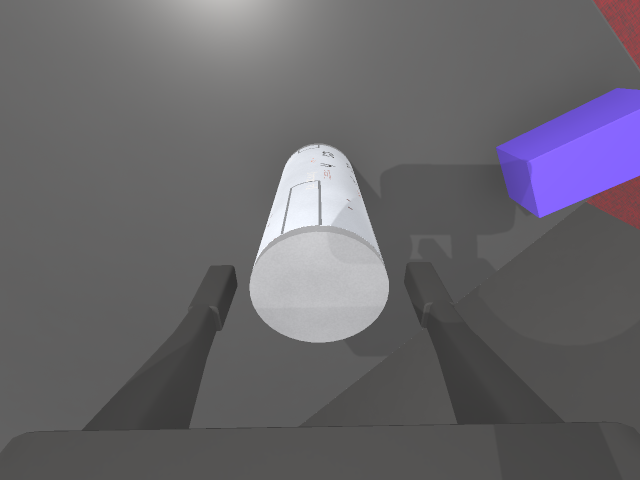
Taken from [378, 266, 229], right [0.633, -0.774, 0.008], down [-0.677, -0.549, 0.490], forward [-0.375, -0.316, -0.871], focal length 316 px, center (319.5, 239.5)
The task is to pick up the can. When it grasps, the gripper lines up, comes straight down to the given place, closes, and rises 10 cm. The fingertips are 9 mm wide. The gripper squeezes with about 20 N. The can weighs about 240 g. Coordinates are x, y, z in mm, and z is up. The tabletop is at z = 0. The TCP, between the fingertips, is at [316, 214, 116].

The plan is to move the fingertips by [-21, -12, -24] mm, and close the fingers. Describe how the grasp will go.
It slips out as the fingers close.
